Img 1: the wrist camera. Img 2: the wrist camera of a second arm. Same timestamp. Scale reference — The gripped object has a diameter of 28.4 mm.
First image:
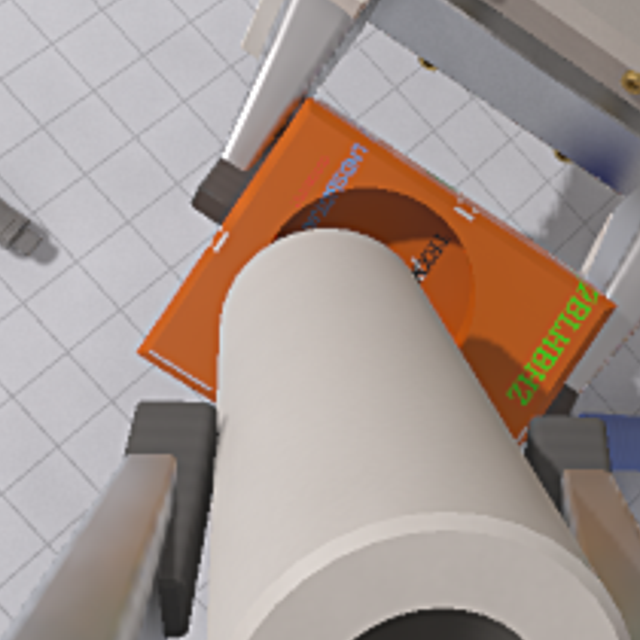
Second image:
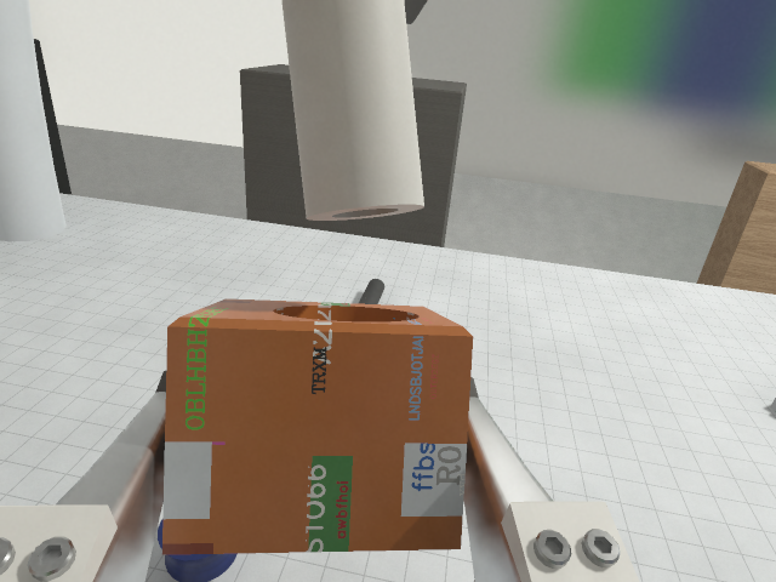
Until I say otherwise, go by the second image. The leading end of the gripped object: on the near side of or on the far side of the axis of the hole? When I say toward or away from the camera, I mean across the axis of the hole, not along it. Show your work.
Tip at (365, 213), hole at (347, 312)
Gap along the axis ≈ 23.8 mm
Pushed straight in, it lands at (361, 311)
Its miss has a component of 1.7 px to the far side
Scale that way ≈ 0.43 px/mm
Offset = 1.7 / 0.43 = 4.0 mm
Answer: far side
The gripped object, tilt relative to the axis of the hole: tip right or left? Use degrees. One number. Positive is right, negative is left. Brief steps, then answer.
Tip at (365, 213)
30 mm back along its center line: (352, 86)
If it were straight, that would be at (371, 86)
The difference has a component of 19.2 px left
At about 4.23 px/mm, that's 19.2 / 4.23 = 4.5 mm
Its tail end leans asin(4.5 / 30) = 9° that way, so its tip points right
Answer: 9
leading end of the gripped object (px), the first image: (325, 330)
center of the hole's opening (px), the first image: (366, 296)
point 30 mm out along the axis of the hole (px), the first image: (362, 328)
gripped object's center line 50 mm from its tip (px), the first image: (360, 460)
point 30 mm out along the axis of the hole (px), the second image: (352, 183)
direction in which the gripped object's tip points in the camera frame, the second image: [0.10, 0.99, 0.06]
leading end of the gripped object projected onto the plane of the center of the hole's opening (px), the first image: (333, 304)
